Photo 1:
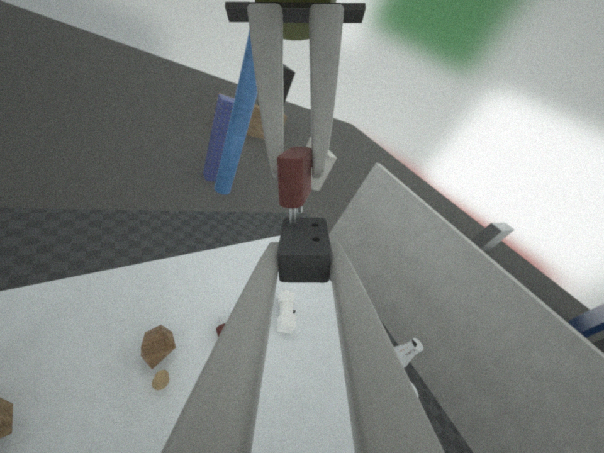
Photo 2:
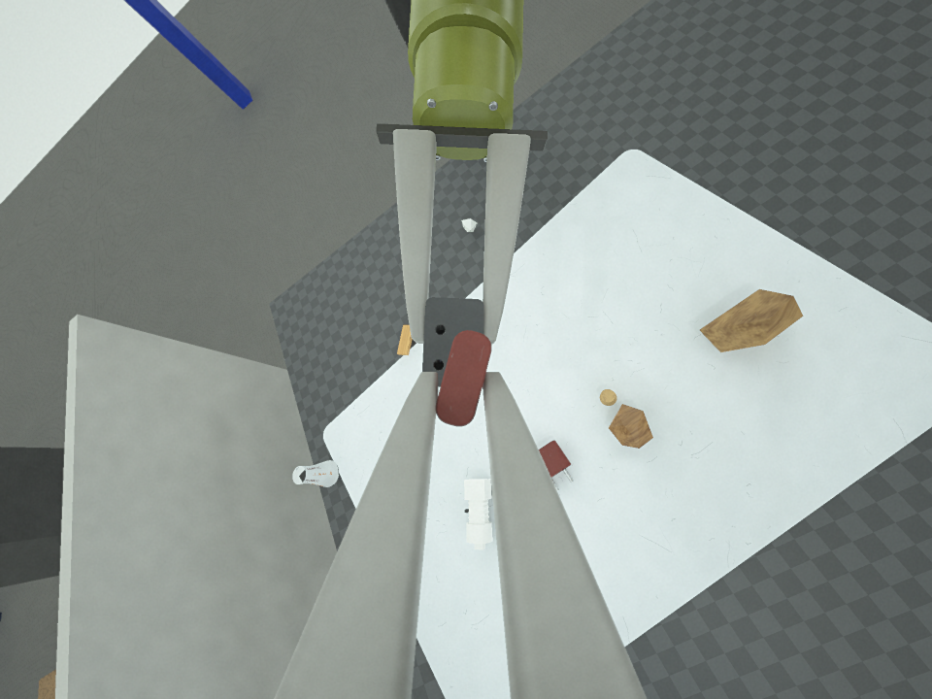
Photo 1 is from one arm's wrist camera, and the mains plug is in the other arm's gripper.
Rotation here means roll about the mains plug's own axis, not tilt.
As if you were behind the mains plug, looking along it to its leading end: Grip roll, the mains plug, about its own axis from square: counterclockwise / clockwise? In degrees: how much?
Clockwise, 15°
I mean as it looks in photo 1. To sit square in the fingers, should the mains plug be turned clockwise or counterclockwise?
Counterclockwise
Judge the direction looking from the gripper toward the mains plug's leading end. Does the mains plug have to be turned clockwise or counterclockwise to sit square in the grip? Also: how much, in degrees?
Counterclockwise, 15°
